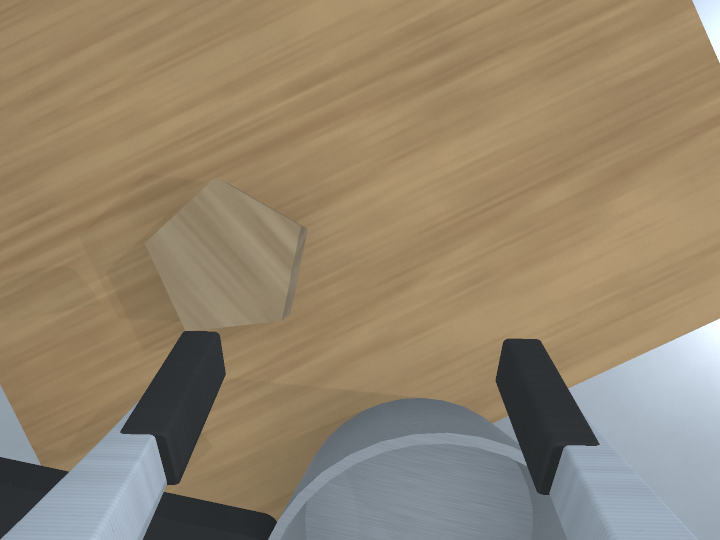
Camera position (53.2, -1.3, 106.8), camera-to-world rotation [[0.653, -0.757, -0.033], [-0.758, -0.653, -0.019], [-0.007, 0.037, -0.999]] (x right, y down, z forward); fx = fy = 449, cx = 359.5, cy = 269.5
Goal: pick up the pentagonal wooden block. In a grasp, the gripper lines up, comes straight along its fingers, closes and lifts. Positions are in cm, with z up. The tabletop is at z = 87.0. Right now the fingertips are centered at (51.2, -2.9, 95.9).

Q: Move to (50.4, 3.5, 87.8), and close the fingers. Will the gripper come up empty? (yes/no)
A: no

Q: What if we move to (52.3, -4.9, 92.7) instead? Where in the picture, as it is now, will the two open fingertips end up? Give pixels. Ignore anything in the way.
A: (325, 345) and (537, 350)

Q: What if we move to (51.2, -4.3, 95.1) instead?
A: (271, 380) and (527, 386)

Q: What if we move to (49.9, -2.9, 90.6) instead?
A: (246, 347) and (430, 352)

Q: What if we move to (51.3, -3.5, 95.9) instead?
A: (240, 367) and (515, 374)
